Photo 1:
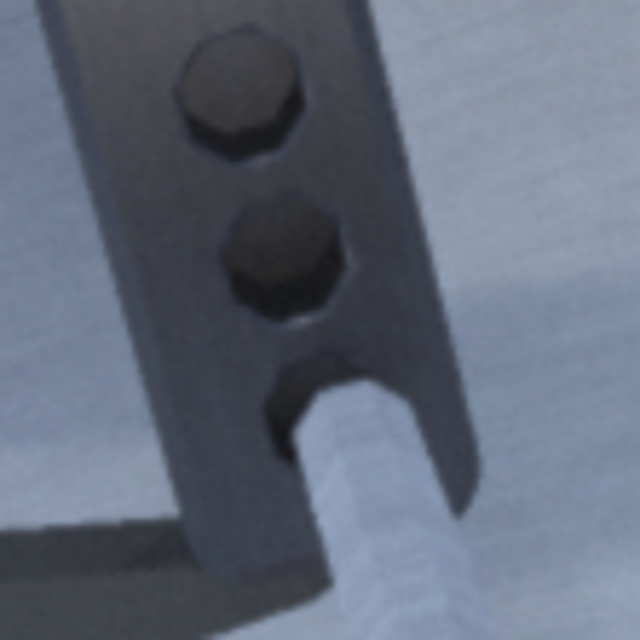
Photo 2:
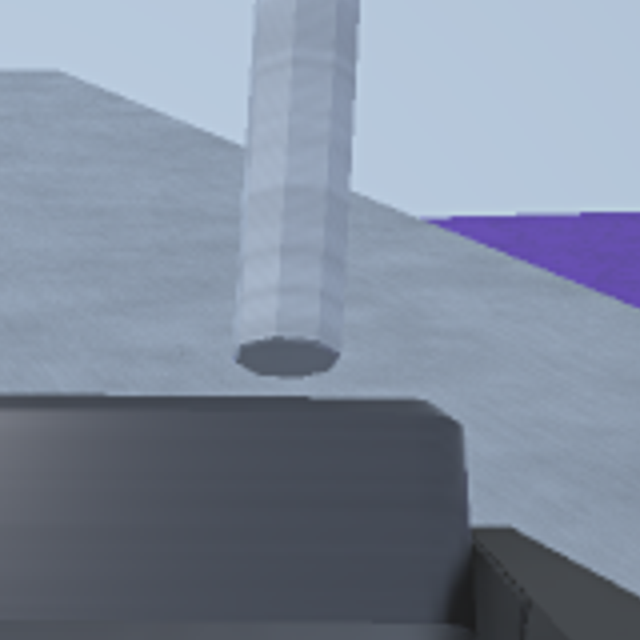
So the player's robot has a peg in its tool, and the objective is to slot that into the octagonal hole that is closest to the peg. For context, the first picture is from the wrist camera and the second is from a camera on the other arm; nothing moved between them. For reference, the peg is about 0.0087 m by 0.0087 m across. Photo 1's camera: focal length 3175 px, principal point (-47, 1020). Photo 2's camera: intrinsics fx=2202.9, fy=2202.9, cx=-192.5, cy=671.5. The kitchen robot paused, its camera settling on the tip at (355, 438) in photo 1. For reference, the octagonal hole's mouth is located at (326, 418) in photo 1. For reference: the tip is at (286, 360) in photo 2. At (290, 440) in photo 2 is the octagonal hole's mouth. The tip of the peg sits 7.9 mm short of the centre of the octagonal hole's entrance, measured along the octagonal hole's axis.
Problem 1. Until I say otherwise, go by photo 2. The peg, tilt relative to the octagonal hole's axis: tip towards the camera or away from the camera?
towards
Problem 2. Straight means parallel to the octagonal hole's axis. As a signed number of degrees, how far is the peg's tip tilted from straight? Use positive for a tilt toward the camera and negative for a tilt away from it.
+2°
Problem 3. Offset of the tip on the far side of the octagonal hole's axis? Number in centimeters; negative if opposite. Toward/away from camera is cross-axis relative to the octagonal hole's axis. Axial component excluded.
0.18
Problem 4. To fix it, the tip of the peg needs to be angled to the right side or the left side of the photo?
It needs to be angled to the right side.
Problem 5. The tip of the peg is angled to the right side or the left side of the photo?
It is angled to the left side.
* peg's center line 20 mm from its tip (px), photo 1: (385, 528)
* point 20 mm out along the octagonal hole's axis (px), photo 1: (343, 479)
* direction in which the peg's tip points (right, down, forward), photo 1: [0.01, -0.48, 0.88]
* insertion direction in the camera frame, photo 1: [0.05, -0.40, 0.92]
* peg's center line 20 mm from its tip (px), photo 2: (298, 148)
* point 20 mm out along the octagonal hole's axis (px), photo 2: (281, 220)
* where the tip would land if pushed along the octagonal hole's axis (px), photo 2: (289, 447)
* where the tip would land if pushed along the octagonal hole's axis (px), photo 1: (348, 415)
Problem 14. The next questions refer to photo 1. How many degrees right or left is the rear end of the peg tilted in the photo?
2° right.
